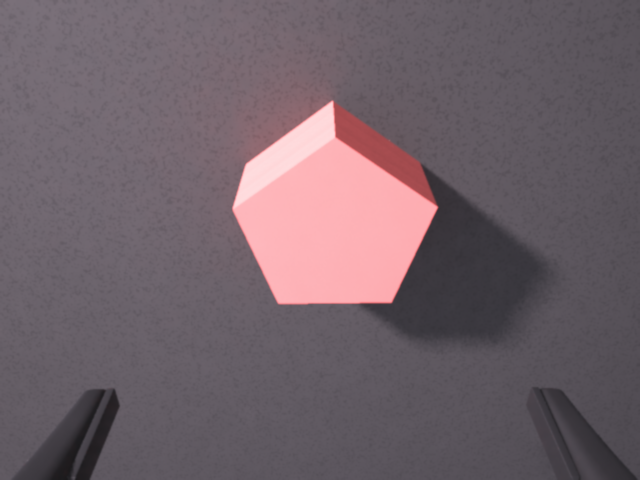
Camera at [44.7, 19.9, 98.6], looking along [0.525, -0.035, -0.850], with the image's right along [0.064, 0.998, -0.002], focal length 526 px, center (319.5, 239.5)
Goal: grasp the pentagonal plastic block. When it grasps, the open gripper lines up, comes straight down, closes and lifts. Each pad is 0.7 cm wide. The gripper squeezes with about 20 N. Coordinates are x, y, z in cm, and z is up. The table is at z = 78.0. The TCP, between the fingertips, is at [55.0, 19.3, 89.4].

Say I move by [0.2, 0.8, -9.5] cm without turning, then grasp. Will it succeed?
Yes

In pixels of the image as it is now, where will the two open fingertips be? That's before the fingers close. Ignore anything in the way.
[215, 217] and [468, 216]

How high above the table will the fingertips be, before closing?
1.9 cm

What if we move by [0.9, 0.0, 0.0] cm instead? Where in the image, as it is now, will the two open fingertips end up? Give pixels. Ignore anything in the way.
[126, 419] and [523, 418]

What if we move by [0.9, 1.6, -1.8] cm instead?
[200, 365] and [557, 364]

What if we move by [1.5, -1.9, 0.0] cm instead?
[63, 438] and [448, 437]
